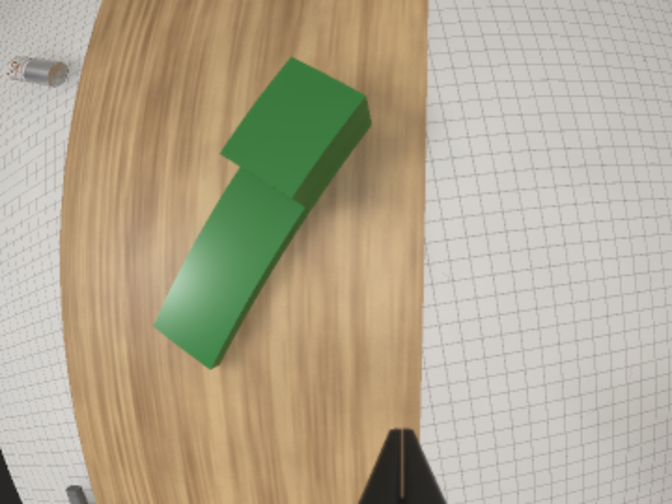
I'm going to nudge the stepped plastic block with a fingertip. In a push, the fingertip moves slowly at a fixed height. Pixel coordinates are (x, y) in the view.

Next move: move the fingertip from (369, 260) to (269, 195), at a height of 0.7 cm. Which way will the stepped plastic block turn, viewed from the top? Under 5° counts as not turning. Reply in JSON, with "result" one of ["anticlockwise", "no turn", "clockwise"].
{"result": "clockwise"}
